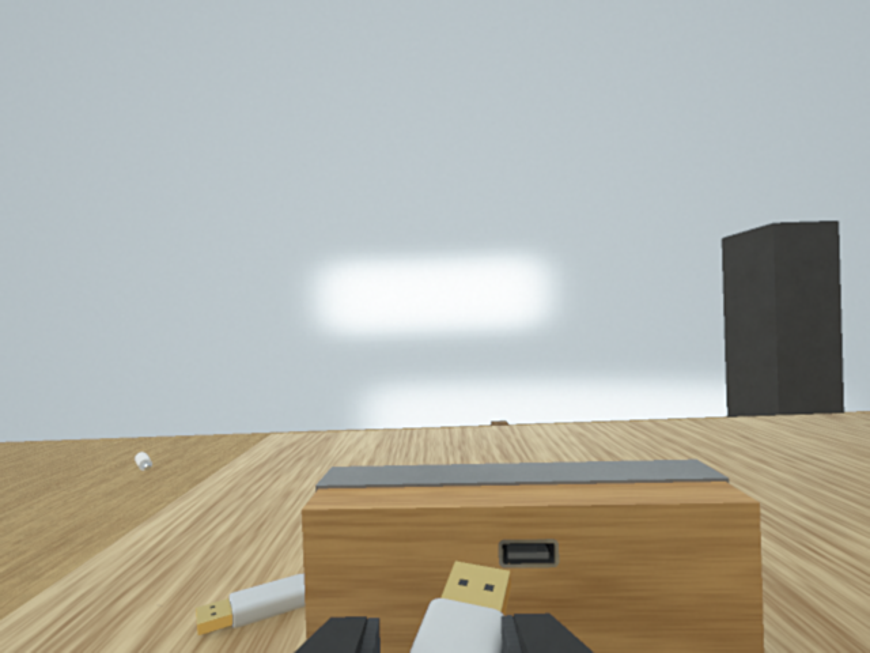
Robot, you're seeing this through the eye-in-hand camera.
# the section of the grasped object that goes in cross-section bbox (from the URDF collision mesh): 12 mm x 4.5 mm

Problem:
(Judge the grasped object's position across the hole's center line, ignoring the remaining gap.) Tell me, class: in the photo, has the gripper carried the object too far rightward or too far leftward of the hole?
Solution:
It has carried it too far leftward.

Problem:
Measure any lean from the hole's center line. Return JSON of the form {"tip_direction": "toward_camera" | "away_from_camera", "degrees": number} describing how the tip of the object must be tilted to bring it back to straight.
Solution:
{"tip_direction": "away_from_camera", "degrees": 10}

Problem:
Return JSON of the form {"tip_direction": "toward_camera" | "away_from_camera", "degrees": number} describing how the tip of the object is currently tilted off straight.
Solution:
{"tip_direction": "toward_camera", "degrees": 10}

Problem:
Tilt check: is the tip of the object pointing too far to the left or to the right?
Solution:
right

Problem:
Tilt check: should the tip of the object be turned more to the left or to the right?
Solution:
left

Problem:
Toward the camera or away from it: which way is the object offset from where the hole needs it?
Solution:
Toward

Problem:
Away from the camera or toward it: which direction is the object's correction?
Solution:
Away from the camera.

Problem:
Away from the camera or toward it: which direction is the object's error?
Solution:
Toward the camera.
